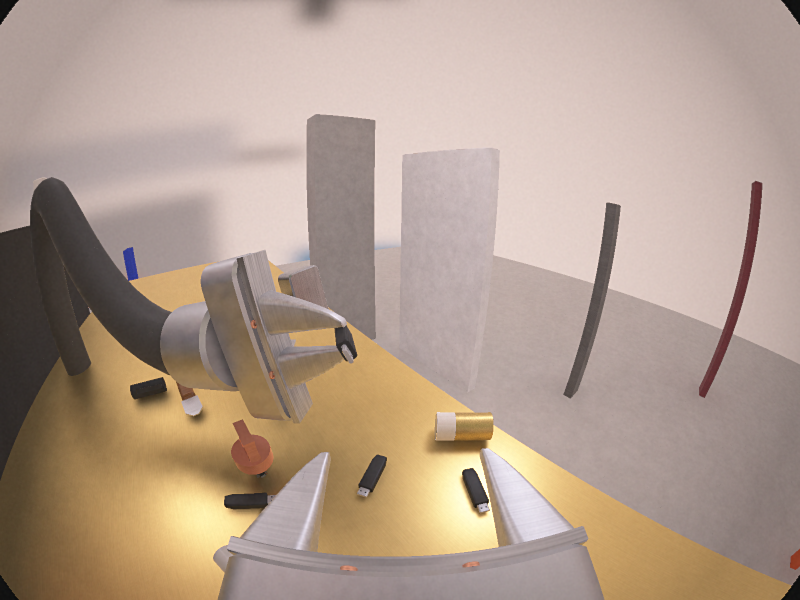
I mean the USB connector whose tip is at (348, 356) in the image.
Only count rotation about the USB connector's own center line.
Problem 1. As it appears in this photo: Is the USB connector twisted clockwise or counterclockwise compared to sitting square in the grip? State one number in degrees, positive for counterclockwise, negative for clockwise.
16.1
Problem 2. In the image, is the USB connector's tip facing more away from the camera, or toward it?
toward
